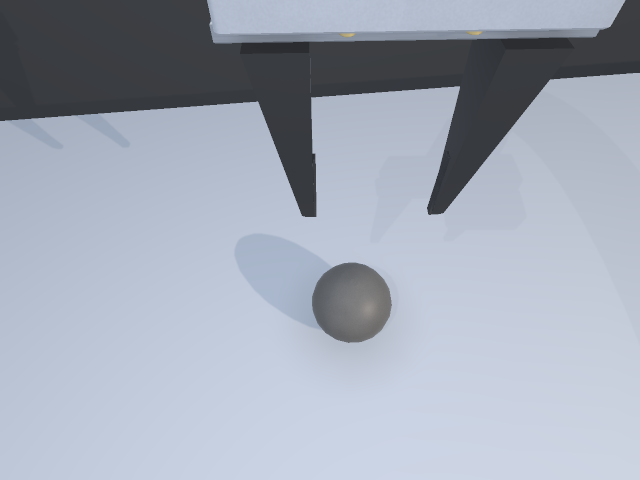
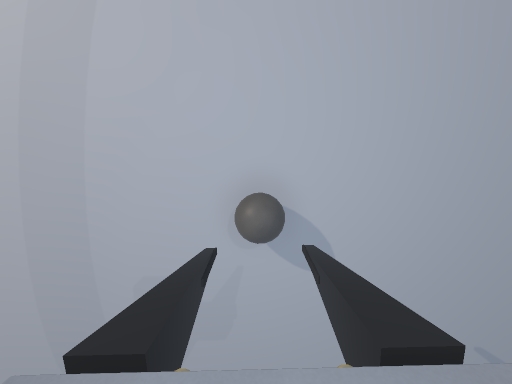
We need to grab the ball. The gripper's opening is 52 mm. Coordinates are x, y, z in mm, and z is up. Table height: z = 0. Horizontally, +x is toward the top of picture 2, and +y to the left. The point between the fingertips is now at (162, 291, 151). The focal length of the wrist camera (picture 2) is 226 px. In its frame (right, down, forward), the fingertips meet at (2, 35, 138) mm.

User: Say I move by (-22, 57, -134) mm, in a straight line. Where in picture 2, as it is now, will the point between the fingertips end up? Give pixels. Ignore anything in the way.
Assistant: (211, 219)

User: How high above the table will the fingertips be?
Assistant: 17 mm

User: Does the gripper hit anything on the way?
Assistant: Yes.

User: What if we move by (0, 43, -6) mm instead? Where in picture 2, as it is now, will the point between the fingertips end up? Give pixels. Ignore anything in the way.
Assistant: (191, 245)
